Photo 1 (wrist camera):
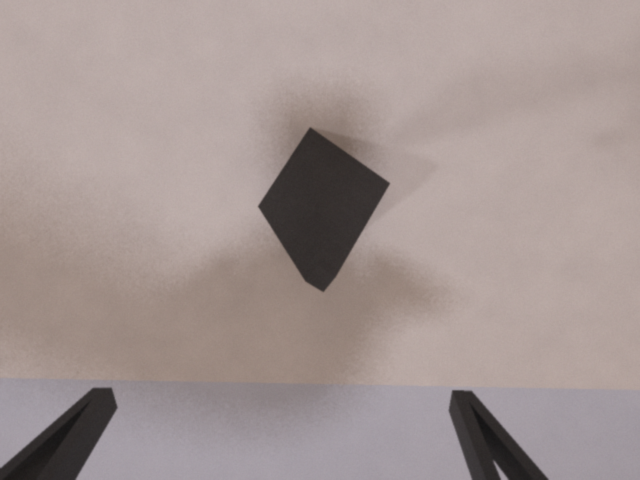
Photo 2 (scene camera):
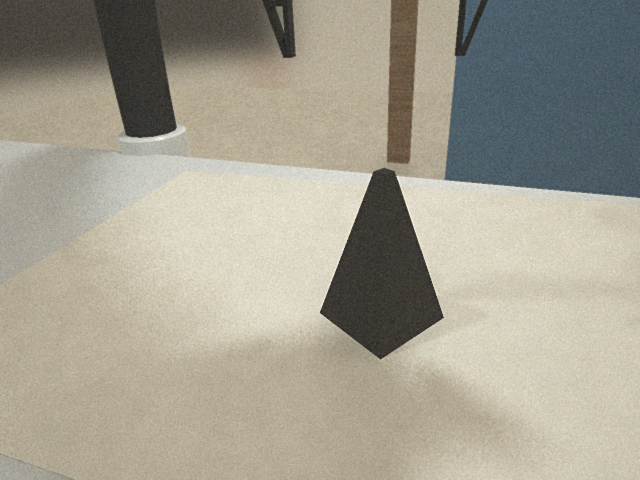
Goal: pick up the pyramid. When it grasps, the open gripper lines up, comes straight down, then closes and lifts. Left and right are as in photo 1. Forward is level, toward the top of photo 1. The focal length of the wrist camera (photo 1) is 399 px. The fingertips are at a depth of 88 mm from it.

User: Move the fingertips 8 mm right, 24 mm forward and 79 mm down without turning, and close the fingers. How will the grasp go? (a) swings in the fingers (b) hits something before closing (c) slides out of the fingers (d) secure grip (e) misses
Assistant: e

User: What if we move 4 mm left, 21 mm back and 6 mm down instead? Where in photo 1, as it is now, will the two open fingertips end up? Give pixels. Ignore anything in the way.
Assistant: [128, 439] and [415, 442]
